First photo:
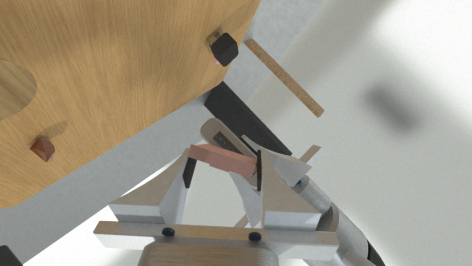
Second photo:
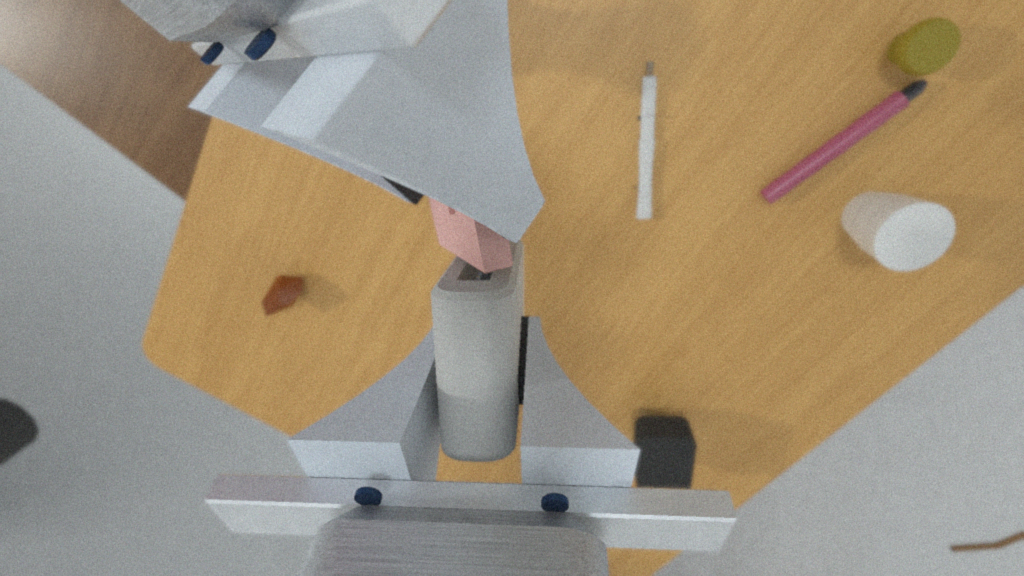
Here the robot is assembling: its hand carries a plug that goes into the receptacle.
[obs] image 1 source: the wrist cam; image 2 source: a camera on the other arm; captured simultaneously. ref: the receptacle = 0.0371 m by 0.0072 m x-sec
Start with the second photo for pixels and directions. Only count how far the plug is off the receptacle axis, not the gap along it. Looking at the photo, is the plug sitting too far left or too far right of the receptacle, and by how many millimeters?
Too far left, 3 mm

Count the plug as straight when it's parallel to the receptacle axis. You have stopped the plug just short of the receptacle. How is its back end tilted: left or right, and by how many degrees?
Left, 9°
